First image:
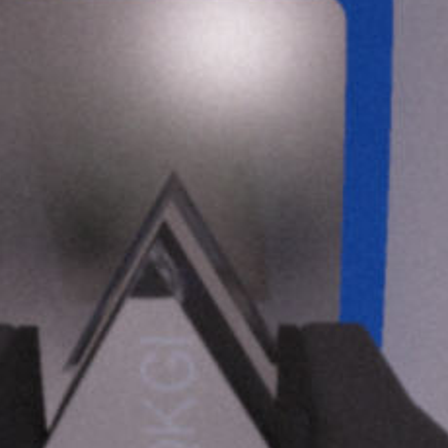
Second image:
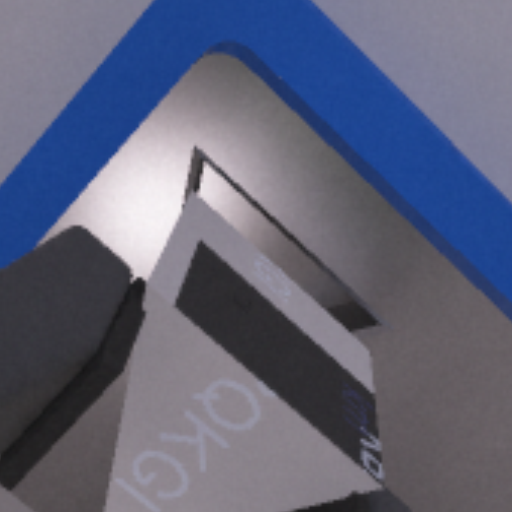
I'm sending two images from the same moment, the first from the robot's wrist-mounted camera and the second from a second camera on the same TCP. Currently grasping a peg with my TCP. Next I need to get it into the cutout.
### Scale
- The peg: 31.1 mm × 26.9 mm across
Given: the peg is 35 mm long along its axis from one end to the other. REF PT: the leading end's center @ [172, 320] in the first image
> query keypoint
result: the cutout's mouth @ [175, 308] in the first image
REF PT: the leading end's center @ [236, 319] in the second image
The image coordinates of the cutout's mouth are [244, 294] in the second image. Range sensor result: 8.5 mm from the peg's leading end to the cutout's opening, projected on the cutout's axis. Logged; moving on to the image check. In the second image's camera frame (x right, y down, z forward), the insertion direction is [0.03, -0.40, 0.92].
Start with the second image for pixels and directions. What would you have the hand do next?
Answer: It's lined up and straight, so guide it straight in.

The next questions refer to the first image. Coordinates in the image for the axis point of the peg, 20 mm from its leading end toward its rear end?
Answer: [163, 369]

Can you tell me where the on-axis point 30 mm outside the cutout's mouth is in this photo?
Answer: [163, 378]

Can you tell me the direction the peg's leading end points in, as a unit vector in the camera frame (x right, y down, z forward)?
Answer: [-0.01, -0.31, 0.95]

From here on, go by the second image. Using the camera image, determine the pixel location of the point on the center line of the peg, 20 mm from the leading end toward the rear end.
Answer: [222, 383]

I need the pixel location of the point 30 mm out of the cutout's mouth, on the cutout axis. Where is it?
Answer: [225, 385]

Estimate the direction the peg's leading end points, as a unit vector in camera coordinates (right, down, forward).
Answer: [0.03, -0.40, 0.92]

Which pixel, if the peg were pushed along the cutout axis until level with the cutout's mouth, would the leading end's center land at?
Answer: [241, 297]

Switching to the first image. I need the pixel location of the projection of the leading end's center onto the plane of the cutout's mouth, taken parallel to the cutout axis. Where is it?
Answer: [176, 304]

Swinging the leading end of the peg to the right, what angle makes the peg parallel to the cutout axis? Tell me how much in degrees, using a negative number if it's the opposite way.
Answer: 0
